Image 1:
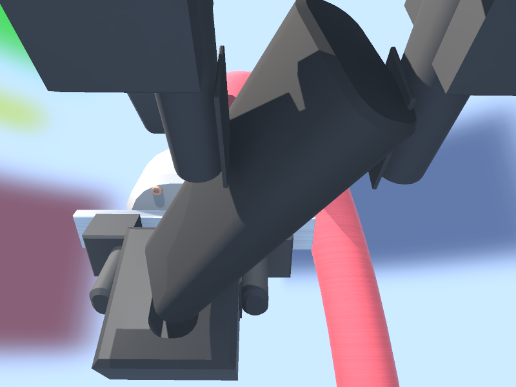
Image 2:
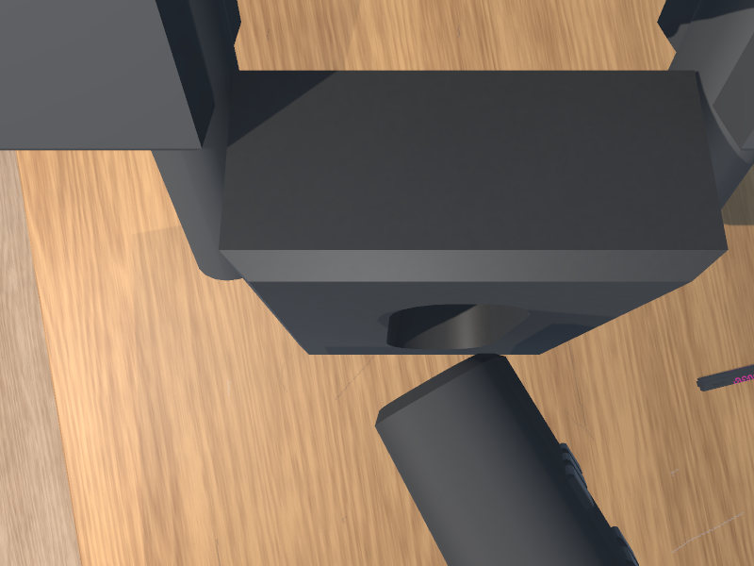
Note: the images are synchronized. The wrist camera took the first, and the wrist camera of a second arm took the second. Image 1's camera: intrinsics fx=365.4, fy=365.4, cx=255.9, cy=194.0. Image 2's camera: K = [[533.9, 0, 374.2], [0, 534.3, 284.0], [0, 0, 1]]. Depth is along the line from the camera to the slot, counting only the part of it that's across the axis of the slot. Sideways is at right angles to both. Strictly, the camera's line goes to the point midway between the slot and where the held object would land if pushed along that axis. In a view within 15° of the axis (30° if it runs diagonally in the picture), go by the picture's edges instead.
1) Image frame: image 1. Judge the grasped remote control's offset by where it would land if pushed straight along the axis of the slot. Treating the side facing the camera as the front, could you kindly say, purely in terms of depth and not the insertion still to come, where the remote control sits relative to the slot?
Behind it

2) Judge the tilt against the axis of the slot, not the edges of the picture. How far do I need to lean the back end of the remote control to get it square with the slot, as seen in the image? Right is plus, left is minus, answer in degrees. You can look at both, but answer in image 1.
-25°

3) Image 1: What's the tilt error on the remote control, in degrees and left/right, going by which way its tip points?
25° left

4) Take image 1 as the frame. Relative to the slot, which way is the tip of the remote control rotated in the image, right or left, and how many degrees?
Left, 25 degrees

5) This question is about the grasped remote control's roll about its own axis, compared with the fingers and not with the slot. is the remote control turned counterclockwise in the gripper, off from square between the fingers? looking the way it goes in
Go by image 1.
yes

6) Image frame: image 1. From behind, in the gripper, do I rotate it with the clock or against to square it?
with

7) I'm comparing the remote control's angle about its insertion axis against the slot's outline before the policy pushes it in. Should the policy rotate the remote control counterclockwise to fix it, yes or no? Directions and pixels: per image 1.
No.

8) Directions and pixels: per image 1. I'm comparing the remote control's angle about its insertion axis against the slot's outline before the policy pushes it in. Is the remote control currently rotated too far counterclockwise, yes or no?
Yes.
